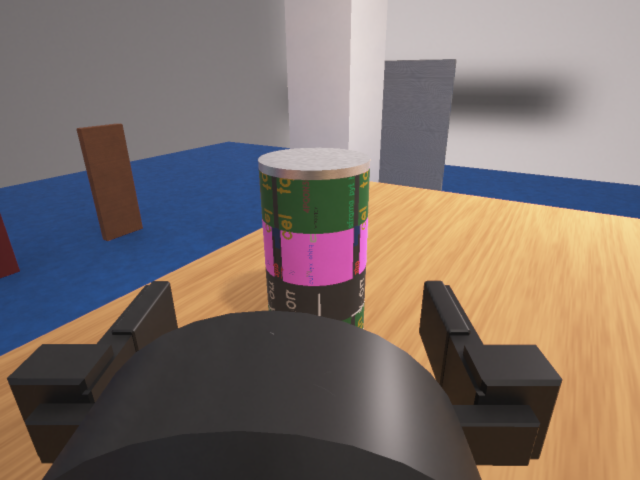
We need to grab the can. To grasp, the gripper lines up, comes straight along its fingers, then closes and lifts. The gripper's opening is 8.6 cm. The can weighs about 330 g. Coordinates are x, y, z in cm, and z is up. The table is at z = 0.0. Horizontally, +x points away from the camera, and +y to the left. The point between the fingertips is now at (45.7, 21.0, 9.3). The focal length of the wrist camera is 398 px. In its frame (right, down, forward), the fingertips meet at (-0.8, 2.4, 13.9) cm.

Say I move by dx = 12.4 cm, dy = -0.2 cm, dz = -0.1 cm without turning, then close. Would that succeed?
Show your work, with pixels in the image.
Open fingertips: (242, 203) and (377, 202)
Their height above the table: 9.2 cm
Way in: clear.
The fingers overlap it by 3.9 cm from their tips.
Width at the pads: 6.5 cm
Once gripped, the pads press on it head-on.
Weight: about 330 g
Center of mass: (315, 251)
The pads can hold that.
Answer: Yes.

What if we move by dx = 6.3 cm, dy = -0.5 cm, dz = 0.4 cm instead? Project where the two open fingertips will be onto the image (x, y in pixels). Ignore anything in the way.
(226, 230) and (401, 229)

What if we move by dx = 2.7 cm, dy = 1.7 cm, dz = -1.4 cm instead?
(160, 300) and (362, 300)

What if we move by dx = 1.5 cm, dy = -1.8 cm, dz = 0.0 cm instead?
(236, 285) and (460, 285)

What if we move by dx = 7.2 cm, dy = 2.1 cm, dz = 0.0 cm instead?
(180, 231) and (347, 231)
